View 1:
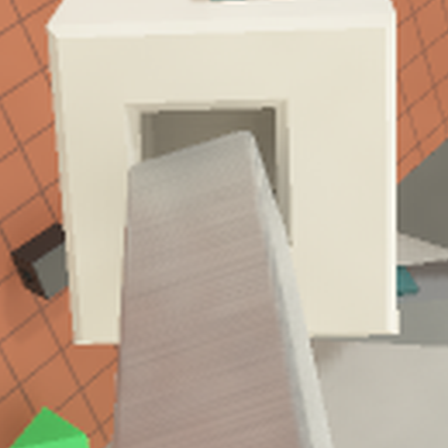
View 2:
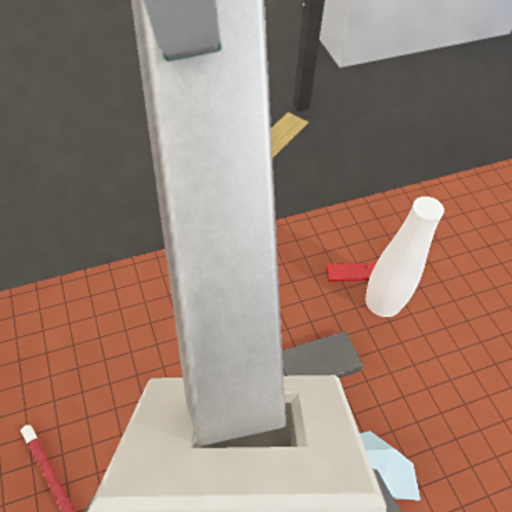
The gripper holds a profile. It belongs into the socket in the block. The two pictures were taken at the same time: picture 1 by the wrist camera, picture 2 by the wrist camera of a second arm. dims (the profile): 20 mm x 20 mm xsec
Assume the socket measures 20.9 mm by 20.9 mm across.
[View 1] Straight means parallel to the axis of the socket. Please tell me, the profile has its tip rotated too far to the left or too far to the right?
Too far to the left.

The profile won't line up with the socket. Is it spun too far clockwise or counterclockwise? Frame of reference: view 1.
It's spun 15° too far counterclockwise.

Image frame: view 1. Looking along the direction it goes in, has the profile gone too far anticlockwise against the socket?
Yes

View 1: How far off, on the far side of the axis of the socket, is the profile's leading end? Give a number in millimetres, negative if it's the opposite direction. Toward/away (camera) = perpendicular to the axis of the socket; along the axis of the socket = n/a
4

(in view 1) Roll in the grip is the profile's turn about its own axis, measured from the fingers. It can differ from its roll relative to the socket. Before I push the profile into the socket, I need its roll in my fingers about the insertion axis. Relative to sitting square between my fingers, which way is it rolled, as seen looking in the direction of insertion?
Counterclockwise

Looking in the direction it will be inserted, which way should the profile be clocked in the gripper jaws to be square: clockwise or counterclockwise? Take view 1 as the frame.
Clockwise

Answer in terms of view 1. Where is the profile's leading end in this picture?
(208, 204)

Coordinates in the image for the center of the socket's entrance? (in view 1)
(209, 177)

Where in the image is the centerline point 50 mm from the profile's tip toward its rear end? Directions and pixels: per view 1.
(224, 389)

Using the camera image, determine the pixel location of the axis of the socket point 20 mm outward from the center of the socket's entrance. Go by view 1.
(203, 230)

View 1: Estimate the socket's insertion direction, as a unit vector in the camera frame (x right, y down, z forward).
[0.00, -0.28, 0.96]

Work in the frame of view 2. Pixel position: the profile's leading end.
(233, 411)

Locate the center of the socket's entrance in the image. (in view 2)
(249, 417)

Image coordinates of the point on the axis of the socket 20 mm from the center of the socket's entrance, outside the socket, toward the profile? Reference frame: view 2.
(247, 337)

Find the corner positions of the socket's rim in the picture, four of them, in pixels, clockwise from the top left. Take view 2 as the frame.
(209, 396), (291, 395), (298, 441), (200, 443)

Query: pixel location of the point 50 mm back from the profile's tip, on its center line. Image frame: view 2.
(212, 196)

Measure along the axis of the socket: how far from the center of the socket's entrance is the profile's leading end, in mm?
1 mm

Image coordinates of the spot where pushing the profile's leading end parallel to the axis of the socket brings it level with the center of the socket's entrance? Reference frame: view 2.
(233, 416)

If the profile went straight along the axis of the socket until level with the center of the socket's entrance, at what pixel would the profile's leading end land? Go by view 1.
(208, 200)
